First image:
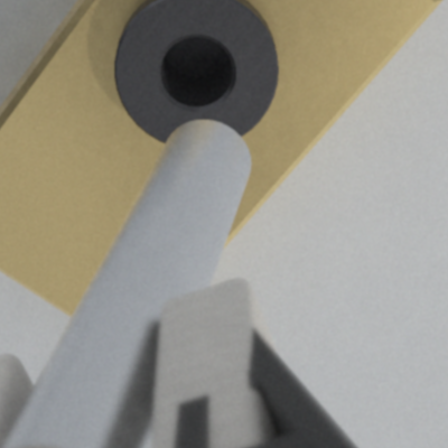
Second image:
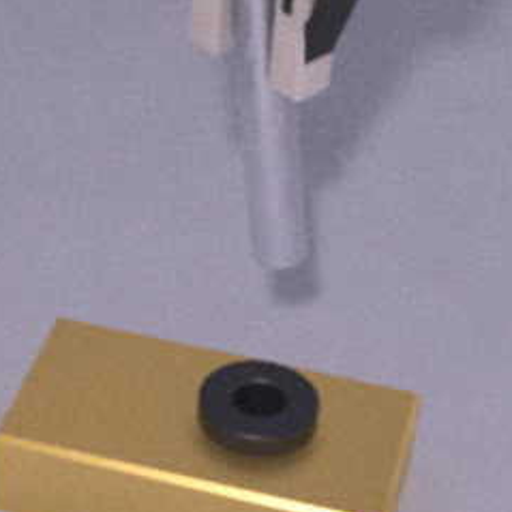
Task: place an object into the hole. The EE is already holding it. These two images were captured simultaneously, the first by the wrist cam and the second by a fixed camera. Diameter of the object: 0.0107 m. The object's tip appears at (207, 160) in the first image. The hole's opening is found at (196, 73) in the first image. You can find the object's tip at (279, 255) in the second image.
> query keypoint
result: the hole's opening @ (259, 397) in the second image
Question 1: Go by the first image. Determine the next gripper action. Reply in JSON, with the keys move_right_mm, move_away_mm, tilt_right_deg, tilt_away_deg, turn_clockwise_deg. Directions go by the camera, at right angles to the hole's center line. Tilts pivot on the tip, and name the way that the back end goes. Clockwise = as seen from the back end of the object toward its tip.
{"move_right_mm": -1.5, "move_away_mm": 0.6, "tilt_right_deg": 11, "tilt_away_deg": -4, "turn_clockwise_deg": 0}
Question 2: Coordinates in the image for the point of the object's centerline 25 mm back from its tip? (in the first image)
(159, 268)
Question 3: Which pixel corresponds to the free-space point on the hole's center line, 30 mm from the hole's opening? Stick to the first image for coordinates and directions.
(194, 142)
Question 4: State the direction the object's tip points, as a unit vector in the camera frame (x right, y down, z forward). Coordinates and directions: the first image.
[0.19, -0.49, 0.85]
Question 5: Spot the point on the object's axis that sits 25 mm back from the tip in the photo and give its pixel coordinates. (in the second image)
(270, 139)
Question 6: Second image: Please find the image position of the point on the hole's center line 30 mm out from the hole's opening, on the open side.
(270, 283)
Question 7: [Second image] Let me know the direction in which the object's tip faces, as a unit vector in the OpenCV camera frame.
[0.14, 0.87, 0.47]
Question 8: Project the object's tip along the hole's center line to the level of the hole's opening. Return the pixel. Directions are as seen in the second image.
(264, 401)
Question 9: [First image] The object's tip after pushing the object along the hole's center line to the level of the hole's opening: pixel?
(206, 69)
